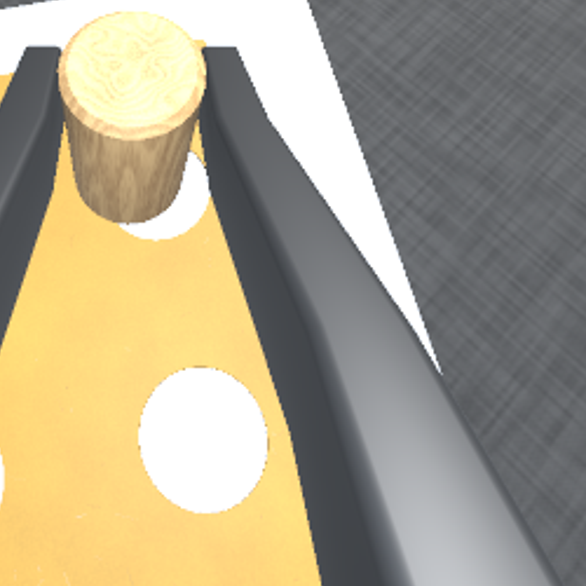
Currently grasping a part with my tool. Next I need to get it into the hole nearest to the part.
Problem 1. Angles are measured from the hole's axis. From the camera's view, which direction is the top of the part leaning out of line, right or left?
Right
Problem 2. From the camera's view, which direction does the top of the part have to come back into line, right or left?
Left
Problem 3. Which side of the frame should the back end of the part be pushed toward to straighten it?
Left
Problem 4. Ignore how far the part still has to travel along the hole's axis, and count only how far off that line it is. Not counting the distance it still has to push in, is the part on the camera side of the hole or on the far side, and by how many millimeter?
On the far side, 2.3 mm.
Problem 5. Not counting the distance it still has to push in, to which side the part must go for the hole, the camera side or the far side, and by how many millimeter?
To the camera side, 2.3 mm.
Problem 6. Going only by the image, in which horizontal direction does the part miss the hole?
Leftward
